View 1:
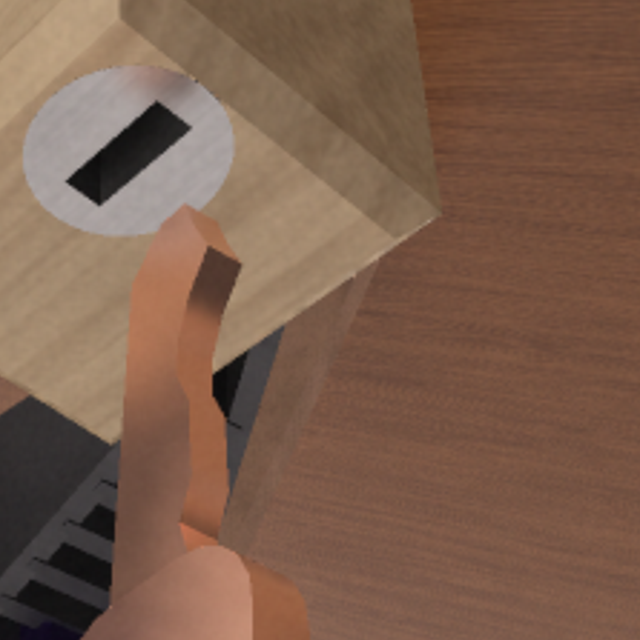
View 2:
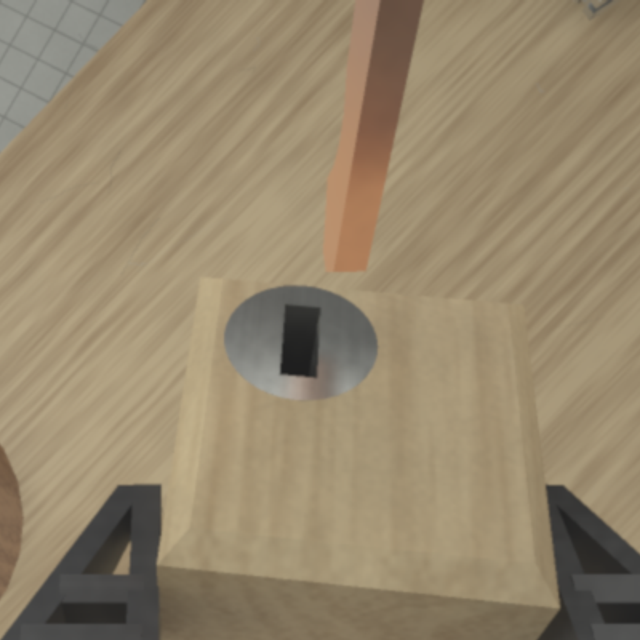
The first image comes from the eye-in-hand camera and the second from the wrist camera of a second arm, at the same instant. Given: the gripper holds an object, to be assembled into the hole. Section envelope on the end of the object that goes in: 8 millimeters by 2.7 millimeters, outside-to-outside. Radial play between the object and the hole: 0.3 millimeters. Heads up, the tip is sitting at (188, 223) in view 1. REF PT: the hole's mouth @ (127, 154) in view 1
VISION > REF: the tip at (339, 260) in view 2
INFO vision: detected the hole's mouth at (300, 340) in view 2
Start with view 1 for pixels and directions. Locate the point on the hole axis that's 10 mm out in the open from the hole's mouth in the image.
(128, 259)

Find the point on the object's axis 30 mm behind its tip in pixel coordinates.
(169, 611)

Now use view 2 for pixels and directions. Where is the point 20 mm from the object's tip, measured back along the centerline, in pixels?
(375, 57)

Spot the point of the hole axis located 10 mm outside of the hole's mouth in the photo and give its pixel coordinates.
(313, 258)

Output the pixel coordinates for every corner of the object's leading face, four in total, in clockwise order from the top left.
(323, 250), (353, 249), (356, 270), (325, 271)

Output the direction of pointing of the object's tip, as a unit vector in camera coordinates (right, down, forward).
[0.02, 0.51, 0.86]

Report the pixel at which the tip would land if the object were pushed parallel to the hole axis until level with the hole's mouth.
(328, 319)

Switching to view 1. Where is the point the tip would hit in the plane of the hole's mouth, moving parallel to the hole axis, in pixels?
(185, 147)

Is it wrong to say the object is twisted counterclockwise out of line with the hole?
No

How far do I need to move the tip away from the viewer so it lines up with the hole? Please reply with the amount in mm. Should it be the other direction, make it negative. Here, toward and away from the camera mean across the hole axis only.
0.2

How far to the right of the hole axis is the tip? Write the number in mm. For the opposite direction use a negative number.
3.8

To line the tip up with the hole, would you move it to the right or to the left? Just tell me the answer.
left

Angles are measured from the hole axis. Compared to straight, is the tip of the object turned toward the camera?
Yes

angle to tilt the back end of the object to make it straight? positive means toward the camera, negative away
+2°
